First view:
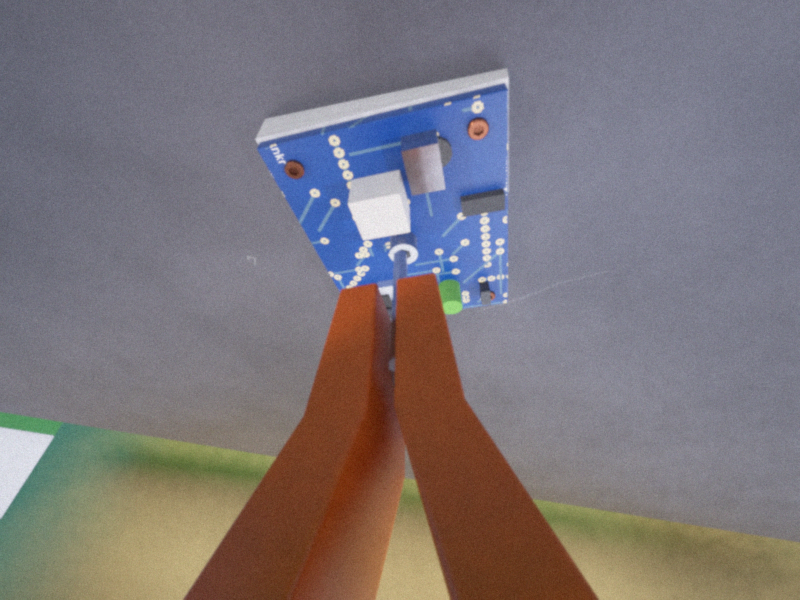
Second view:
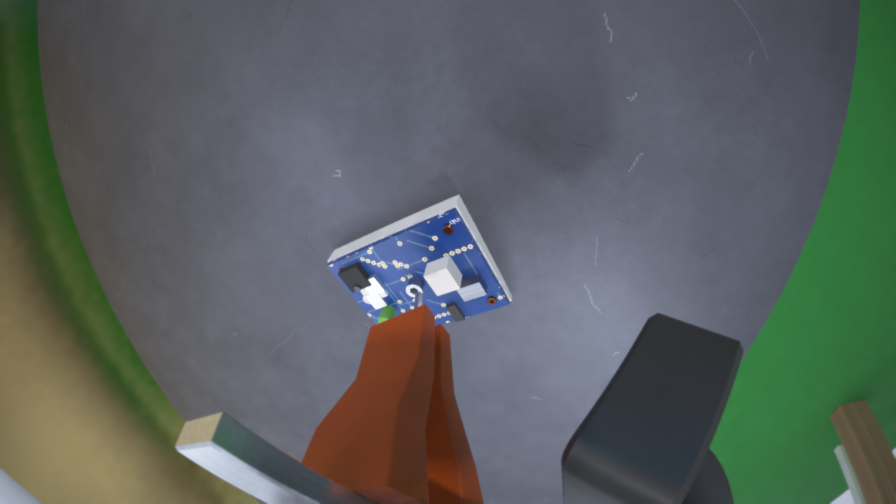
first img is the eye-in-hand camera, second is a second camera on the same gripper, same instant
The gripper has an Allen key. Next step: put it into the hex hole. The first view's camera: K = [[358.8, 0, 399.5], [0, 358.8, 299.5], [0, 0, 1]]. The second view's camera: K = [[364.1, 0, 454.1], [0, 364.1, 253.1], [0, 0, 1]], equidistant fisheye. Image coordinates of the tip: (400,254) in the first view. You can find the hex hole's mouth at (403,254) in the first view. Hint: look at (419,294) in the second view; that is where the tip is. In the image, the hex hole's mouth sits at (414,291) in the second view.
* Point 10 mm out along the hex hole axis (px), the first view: (403,286)
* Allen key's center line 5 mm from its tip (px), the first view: (400,268)
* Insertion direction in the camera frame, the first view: [0.00, -0.79, 0.61]
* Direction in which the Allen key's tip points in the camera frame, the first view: [0.01, -0.68, 0.73]
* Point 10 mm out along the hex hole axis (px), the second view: (408,308)
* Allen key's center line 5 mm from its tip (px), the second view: (418,302)
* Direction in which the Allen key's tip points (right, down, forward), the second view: [-0.03, -0.55, 0.84]
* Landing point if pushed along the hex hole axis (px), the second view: (420,288)
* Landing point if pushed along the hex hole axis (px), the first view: (400,245)
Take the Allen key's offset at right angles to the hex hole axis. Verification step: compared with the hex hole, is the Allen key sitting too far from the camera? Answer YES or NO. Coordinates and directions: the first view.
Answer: NO
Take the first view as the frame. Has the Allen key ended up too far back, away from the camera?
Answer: No
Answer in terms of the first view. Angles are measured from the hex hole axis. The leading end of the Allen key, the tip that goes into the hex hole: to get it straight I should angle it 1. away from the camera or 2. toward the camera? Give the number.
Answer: 2
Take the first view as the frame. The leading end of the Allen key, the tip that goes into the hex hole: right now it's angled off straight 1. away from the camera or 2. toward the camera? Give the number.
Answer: 1
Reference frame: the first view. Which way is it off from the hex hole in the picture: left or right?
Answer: Left
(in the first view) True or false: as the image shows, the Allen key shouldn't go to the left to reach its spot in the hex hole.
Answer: True
